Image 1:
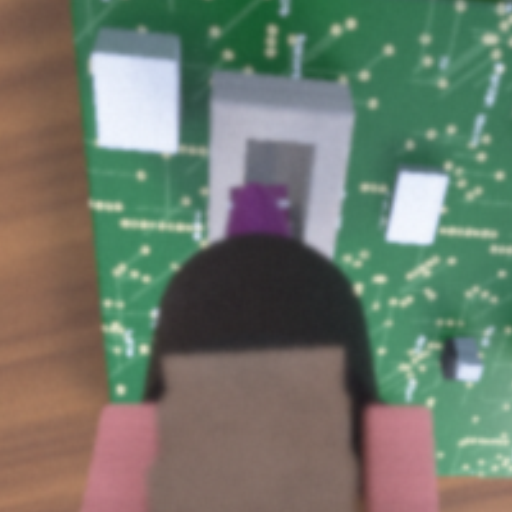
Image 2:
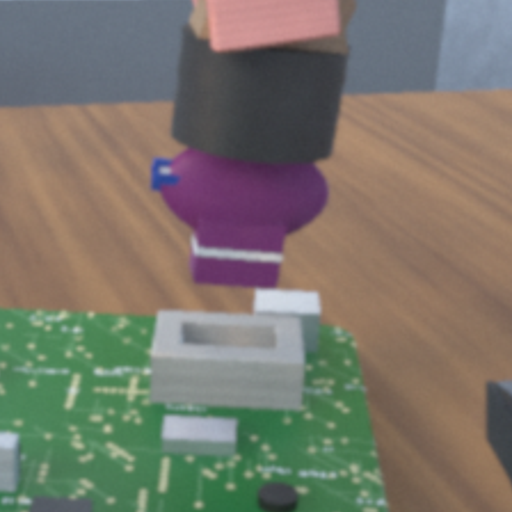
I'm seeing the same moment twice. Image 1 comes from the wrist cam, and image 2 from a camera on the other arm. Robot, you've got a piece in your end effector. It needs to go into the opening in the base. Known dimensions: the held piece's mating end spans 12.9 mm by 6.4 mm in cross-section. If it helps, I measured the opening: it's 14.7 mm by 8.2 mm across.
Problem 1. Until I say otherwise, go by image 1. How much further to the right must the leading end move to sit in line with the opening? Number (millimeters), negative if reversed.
1.7

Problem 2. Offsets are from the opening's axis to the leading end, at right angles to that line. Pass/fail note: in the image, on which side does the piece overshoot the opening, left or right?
Left

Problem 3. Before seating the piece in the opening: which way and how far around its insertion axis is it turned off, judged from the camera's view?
counterclockwise 8°

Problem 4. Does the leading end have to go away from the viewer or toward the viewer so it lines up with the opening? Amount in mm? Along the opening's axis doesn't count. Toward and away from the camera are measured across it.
Away, 0.2 mm

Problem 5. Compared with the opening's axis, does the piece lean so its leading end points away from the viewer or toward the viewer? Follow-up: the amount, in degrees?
Away, 5 degrees

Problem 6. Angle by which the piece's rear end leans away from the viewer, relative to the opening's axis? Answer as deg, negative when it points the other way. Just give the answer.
-5
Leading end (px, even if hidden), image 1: (263, 235)
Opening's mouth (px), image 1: (276, 198)
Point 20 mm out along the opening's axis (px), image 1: (281, 297)
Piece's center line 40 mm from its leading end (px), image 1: (263, 481)
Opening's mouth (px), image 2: (228, 334)
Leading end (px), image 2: (232, 279)
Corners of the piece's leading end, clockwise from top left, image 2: (190, 268), (268, 274), (274, 289), (194, 283)
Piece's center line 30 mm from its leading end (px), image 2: (259, 84)
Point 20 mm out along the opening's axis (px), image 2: (235, 211)
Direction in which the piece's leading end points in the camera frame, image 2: [-0.12, 0.90, 0.41]
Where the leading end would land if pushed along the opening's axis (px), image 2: (229, 329)
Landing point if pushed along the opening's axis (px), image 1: (261, 196)

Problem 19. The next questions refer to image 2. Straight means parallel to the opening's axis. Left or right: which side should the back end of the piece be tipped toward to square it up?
Left

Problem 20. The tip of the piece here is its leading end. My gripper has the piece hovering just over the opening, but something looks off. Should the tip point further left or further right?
Further right.

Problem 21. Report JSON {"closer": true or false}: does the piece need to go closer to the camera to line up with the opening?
{"closer": true}

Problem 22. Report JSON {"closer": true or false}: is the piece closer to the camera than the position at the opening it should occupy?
{"closer": false}
